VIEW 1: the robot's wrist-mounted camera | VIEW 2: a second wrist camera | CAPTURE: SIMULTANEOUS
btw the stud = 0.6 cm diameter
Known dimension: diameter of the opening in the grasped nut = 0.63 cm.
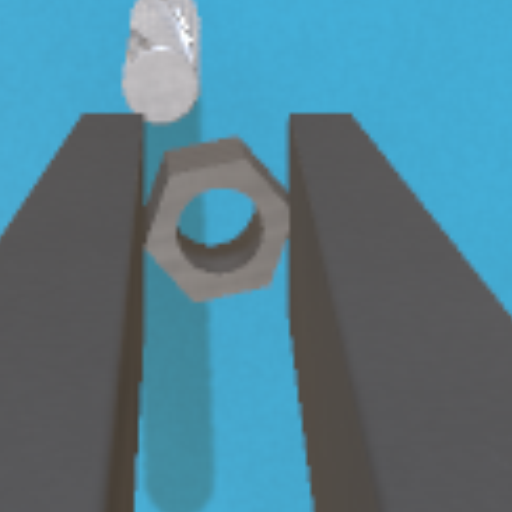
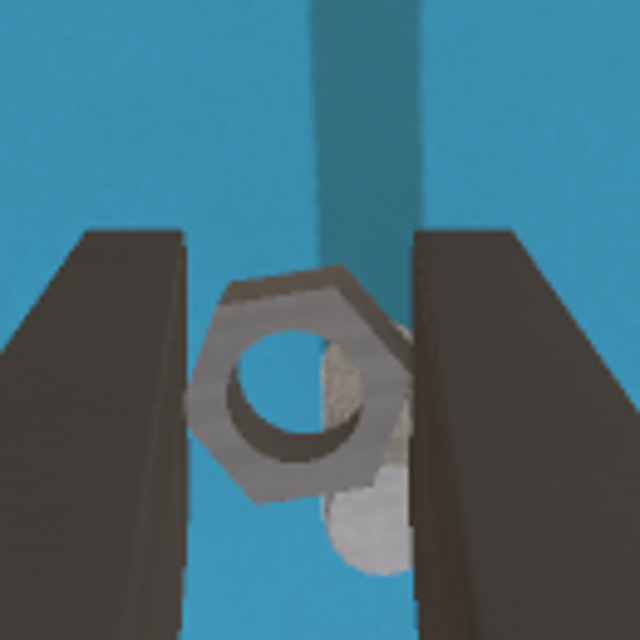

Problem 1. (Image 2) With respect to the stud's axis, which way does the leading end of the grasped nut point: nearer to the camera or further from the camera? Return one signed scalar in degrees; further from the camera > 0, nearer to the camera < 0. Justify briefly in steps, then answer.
Leading end at (304, 369)
10 mm back along its center line: (284, 425)
If it were straight, that would be at (304, 440)
The difference has a component of 14.6 px nearer to the camera
At about 21.2 px/mm, that's 14.6 / 21.2 = 0.7 mm
Its tail end leans asin(0.7 / 10) = 4° that way, so its leading end points further from the camera
Answer: 4
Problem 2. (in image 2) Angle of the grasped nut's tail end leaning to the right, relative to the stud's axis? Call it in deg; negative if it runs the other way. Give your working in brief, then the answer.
Leading end at (304, 369)
10 mm back along its center line: (284, 425)
If it were straight, that would be at (304, 440)
The difference has a component of 19.4 px to the left
At about 22.44 px/mm, that's 19.4 / 22.44 = 0.9 mm
Its tail end leans asin(0.9 / 10) = 5° that way, so its leading end points to the right
Answer: -5
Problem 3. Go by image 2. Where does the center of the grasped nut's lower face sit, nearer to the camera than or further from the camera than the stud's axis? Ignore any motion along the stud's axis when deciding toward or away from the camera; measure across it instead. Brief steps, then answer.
Image 2: leading end at (304, 369), stud at (384, 520)
Image 1: leading end at (212, 203), stud at (160, 86)
Let g be the gap along the axis, d the offset away from image 2's camera, and s the offset to the right in image 2
s ≈ -3.6 mm
In image 2 it looks -7.4 mm out along the axis: 0.36 g + 0.93 d + 0.03 s = -7.4
In image 1 it looks 8.2 mm out along the axis: 0.25 g - 0.96 d + 0.1 s = 8.2
Solving: g = 1.7 mm, d = -8.5 mm
Answer: nearer
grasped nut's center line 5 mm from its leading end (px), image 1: (219, 230)
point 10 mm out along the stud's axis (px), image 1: (158, 123)
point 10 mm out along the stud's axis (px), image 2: (389, 598)
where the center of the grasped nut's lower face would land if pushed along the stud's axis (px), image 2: (304, 358)
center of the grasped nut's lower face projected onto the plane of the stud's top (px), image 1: (212, 196)
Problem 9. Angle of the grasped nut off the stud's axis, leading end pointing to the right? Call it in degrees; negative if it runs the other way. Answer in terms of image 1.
-5
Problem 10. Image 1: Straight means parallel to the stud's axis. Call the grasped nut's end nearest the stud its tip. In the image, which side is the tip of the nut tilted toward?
Left
